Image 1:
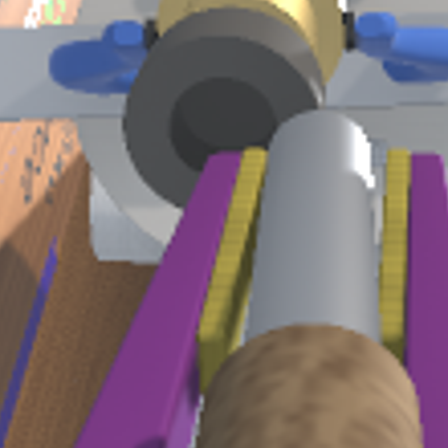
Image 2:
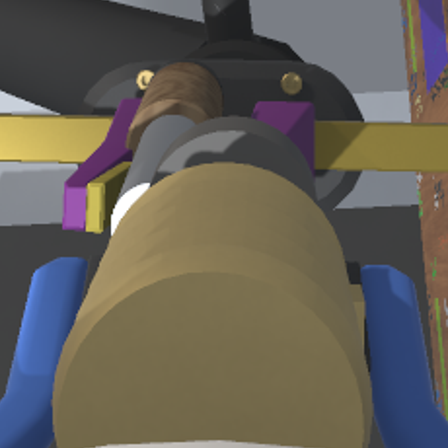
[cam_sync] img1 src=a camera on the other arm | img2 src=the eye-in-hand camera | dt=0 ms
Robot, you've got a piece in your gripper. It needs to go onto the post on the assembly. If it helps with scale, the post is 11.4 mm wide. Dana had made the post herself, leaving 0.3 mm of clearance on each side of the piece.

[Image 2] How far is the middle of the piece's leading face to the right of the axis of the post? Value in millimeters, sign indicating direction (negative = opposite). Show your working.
Leading end at (233, 199), post at (153, 225)
Gap along the axis ≈ 0.4 mm
Pushed straight on, it lands at (233, 198)
Its miss has a component of 79.4 px right
Scale that way ≈ 7.57 px/mm
Offset = 79.4 / 7.57 = 10.5 mm
Answer: +10.5
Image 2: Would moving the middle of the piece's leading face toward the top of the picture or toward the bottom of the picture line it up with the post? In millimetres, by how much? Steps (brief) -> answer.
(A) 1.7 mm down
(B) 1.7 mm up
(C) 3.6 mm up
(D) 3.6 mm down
Leading end at (233, 199), post at (153, 225)
Gap along the axis ≈ 0.4 mm
Pushed straight on, it lands at (233, 198)
Its miss has a component of 27.2 px toward the top of the picture
Scale that way ≈ 7.64 px/mm
Offset = 27.2 / 7.64 = 3.6 mm
Answer: D
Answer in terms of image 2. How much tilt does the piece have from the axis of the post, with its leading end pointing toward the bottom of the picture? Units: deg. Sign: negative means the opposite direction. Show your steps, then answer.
Leading end at (233, 199)
50 mm back along its center line: (219, 336)
If it were straight, that would be at (232, 334)
The difference has a component of 1.7 px toward the bottom of the picture
At about 11.06 px/mm, that's 1.7 / 11.06 = 0.2 mm
Its tail end leans asin(0.2 / 50) = 0° that way
Answer: 0
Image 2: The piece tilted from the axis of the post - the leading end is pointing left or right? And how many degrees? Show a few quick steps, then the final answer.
Leading end at (233, 199)
50 mm back along its center line: (219, 336)
If it were straight, that would be at (232, 334)
The difference has a component of 12.9 px left
At about 10.91 px/mm, that's 12.9 / 10.91 = 1.2 mm
Its tail end leans asin(1.2 / 50) = 1° that way, so its leading end points right
Answer: right, 1°
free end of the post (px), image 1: (319, 158)
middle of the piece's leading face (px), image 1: (222, 128)
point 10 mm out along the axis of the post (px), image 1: (320, 125)
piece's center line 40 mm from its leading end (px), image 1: (253, 22)
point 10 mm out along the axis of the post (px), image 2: (148, 247)
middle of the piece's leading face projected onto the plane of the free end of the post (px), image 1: (222, 129)
